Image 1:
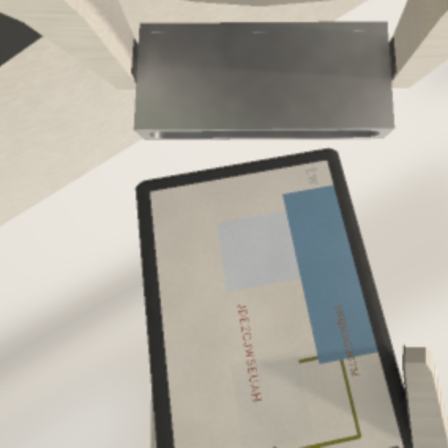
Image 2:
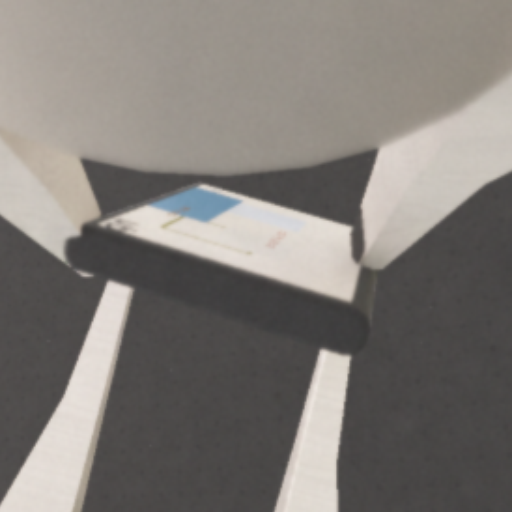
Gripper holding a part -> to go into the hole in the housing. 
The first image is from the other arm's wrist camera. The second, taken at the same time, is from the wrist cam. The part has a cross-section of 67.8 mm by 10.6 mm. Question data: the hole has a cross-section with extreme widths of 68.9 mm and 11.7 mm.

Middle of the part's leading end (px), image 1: x=237, y=168
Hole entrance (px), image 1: x=264, y=134
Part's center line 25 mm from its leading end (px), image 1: x=251, y=242
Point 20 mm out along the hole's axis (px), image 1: x=264, y=202
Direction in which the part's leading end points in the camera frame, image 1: [-0.18, -0.83, 0.53]
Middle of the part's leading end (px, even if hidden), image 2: x=282, y=221
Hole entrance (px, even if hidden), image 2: x=240, y=277
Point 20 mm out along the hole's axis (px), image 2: x=242, y=277
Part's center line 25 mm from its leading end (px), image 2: x=270, y=232
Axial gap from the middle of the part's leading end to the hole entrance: 7.1 mm
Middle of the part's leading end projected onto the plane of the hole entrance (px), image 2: x=280, y=222
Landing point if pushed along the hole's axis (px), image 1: x=237, y=146

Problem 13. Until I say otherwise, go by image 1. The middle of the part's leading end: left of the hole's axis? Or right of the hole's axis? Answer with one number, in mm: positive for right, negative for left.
-8.3

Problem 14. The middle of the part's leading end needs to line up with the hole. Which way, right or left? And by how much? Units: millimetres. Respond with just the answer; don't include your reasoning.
8.3 mm right

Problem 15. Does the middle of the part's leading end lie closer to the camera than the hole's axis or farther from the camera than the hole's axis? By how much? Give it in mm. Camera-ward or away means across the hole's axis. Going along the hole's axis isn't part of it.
22.4 mm farther

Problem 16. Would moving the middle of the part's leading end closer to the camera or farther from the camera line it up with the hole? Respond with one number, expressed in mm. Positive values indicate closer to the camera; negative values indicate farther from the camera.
22.4

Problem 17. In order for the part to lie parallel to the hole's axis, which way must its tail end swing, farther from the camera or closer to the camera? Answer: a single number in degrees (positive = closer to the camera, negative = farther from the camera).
-16

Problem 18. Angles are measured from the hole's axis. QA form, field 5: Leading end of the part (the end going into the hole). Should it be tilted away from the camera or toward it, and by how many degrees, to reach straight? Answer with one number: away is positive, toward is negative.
-16°

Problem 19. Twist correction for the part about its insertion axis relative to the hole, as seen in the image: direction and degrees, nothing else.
counterclockwise 2°

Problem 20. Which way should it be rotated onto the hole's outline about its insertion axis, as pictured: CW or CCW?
CCW

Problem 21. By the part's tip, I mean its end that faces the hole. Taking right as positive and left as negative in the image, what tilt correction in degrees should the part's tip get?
10°

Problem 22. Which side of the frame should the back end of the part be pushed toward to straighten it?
Left

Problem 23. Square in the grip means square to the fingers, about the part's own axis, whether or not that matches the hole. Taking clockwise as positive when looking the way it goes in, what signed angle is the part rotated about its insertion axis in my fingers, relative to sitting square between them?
16°

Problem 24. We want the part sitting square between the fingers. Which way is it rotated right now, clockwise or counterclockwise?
Right now it's rotated clockwise, by 16°.
